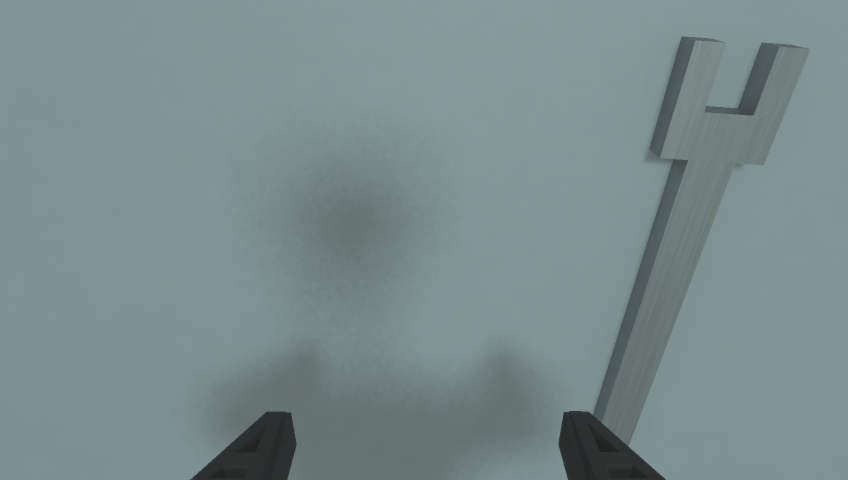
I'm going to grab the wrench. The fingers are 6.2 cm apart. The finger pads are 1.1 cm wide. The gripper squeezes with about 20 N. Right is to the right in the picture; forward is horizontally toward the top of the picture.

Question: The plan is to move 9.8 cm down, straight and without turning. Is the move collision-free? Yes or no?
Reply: No
